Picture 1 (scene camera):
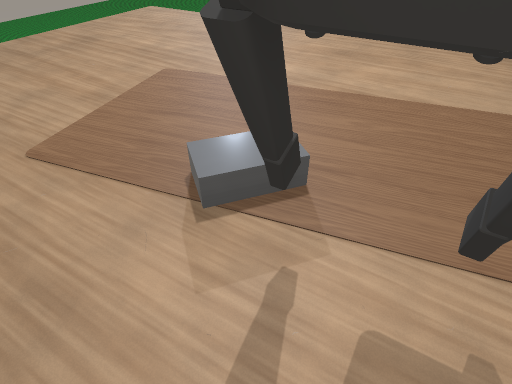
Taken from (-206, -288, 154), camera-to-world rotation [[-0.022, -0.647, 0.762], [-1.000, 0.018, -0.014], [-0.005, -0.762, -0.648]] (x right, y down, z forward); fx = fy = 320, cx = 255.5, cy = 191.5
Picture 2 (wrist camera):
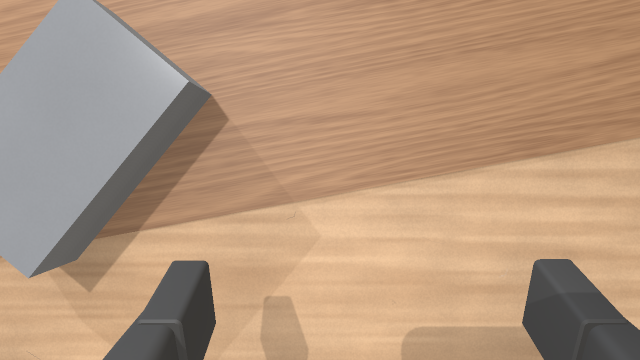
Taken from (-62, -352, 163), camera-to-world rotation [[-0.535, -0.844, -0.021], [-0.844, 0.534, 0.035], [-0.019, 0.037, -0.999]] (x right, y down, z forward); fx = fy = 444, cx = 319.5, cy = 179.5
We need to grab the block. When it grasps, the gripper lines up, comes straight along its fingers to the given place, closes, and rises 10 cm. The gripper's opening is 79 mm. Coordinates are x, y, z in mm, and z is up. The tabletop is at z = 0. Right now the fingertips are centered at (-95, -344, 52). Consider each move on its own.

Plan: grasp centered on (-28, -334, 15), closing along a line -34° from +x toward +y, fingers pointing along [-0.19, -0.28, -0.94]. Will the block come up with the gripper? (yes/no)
no

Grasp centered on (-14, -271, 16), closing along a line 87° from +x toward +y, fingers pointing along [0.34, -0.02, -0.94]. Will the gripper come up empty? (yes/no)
yes

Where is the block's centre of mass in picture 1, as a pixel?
(246, 163)

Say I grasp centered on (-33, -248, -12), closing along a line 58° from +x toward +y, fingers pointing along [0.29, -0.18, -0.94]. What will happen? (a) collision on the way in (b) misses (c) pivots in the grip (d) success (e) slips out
a

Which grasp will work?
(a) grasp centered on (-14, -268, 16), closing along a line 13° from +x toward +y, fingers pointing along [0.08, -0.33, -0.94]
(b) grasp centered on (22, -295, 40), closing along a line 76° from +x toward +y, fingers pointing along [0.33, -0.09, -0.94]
(a)

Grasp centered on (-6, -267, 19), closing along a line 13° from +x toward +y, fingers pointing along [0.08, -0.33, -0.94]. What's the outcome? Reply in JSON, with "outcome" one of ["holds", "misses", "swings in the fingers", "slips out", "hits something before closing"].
{"outcome": "holds"}
